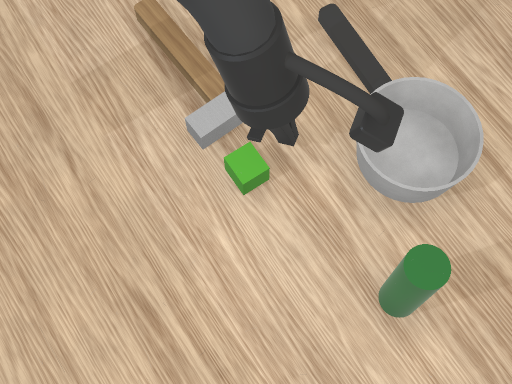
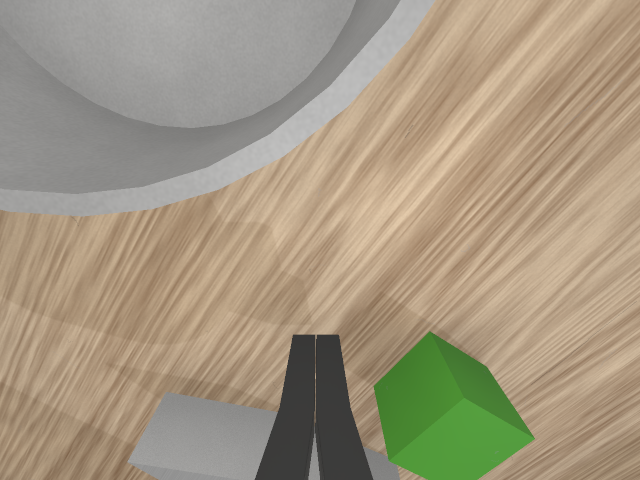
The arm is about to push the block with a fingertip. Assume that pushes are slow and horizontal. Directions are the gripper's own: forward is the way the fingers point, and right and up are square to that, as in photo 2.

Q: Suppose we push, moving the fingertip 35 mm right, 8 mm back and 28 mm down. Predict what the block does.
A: It slides, and turns counterclockwise by about 40° (seen from above).
